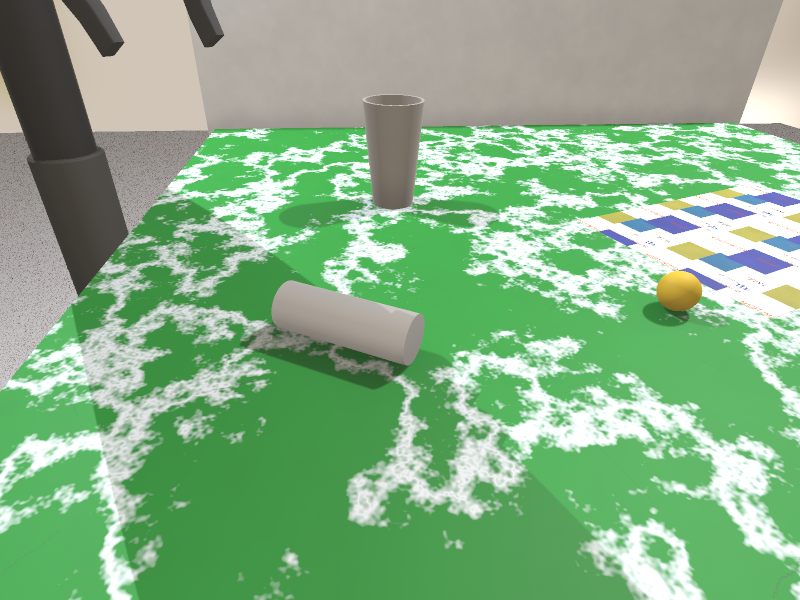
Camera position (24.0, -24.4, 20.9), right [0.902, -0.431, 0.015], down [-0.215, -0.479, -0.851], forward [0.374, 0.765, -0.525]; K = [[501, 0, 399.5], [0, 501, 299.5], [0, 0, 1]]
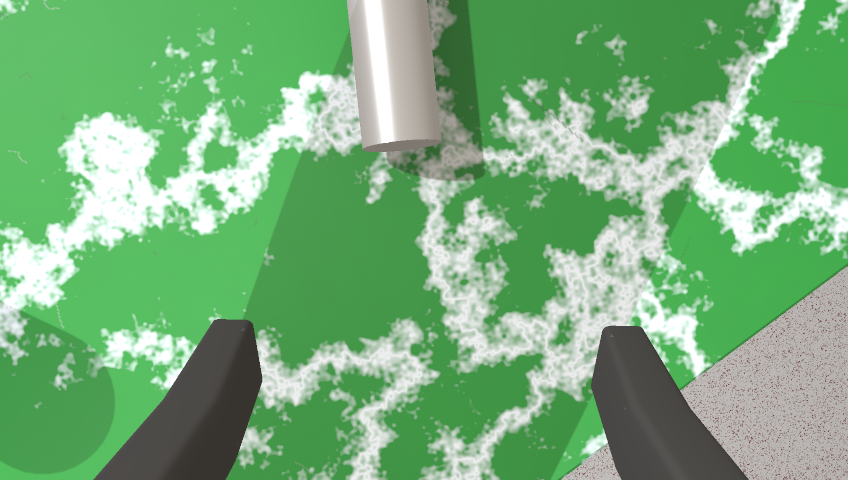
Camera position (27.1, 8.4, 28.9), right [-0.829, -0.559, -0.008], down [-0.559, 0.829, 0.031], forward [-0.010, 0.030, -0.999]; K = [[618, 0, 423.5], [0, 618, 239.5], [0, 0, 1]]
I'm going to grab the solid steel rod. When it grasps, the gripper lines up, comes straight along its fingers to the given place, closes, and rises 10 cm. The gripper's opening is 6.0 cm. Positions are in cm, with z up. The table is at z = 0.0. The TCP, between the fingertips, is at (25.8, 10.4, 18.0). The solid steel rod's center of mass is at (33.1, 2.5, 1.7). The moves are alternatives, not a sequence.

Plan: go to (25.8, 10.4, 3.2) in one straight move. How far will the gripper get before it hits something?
All the way

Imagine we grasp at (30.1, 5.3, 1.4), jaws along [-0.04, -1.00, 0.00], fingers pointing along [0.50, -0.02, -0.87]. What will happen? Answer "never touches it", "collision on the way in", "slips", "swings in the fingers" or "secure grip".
slips
